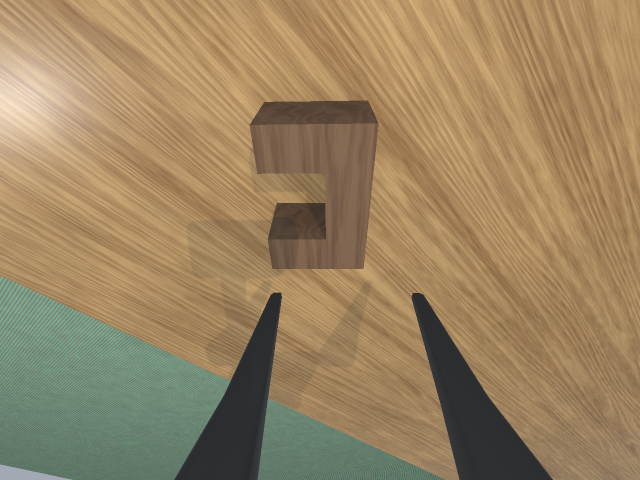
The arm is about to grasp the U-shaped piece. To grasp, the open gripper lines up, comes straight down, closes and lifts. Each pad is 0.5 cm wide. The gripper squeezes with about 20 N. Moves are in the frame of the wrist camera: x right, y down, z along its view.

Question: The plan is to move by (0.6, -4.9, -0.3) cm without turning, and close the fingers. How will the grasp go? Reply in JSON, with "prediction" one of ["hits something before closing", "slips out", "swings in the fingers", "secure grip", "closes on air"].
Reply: {"prediction": "secure grip"}

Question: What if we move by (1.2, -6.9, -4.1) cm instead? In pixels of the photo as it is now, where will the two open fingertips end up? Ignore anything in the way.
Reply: (302, 111) and (486, 109)

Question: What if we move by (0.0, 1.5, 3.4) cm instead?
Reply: (289, 310) and (393, 311)

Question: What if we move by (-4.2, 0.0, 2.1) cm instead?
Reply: (209, 288) and (322, 288)

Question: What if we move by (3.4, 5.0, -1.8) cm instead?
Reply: (358, 425) and (508, 427)

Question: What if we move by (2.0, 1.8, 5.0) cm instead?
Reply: (323, 309) and (419, 309)

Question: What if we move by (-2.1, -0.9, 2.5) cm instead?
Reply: (249, 271) and (359, 271)

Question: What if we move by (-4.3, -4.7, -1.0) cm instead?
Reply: (181, 191) and (320, 190)

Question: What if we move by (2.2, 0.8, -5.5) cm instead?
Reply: (334, 359) and (551, 361)
